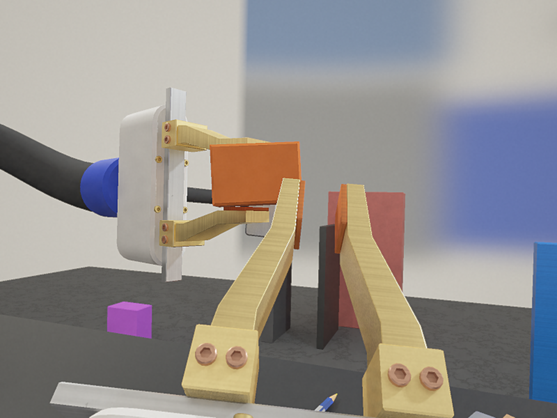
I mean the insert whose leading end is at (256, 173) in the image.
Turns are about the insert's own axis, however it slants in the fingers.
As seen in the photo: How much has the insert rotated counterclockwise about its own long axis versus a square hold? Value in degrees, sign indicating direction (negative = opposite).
4
